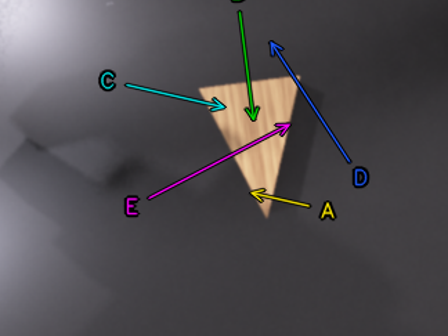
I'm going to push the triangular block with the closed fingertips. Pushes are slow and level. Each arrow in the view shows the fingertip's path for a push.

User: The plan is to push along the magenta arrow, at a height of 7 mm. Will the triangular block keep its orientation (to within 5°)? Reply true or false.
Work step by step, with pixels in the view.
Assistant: The push goes from (149, 198) to (288, 124).
In the view, it goes mostly right.
The center of mass is at (256, 128).
The push's line passes below the center of mass.
Pushing right, below the center of mass, turns it counterclockwise.
Answer: false
